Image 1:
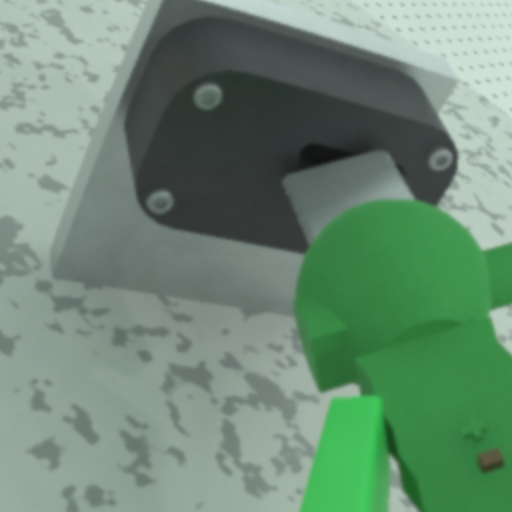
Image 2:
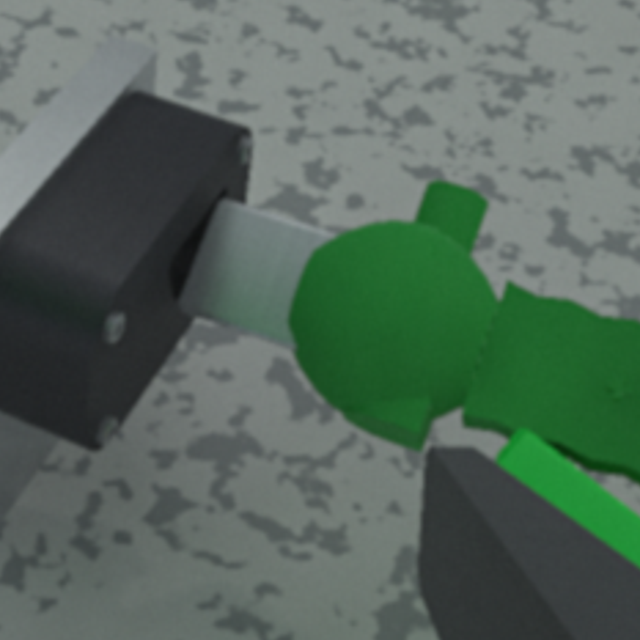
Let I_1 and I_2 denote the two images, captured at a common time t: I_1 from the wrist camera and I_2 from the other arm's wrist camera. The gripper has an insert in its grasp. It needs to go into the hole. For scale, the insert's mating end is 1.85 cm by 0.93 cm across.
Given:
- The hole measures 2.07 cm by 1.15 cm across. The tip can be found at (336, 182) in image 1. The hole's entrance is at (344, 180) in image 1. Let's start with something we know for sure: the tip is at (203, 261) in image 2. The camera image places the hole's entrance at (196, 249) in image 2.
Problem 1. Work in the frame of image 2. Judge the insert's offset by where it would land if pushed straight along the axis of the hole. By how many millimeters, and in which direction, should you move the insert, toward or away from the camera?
2 mm away from the camera
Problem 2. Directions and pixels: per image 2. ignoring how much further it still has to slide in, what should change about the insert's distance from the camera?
make it farther
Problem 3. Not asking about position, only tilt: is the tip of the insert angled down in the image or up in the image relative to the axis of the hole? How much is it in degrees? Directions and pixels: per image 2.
down, 2 degrees
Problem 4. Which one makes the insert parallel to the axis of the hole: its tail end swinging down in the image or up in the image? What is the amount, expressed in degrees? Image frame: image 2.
down, 2 degrees
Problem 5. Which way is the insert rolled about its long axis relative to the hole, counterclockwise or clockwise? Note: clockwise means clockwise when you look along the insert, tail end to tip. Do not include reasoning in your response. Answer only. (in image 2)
counterclockwise
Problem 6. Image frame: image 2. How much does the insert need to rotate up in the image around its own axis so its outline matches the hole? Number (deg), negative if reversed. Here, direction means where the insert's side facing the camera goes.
32
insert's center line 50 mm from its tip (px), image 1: (444, 394)
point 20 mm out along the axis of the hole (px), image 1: (376, 254)
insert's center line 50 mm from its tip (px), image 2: (538, 371)
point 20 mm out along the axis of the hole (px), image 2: (320, 295)
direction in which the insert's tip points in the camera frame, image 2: [-0.88, -0.28, 0.38]
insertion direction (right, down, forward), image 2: [-0.87, -0.32, 0.39]
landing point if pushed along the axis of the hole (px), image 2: (190, 256)
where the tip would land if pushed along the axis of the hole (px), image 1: (333, 175)
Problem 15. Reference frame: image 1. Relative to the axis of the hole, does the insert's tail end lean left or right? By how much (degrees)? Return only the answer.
right, 2 degrees
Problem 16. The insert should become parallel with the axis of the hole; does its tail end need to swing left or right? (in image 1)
left
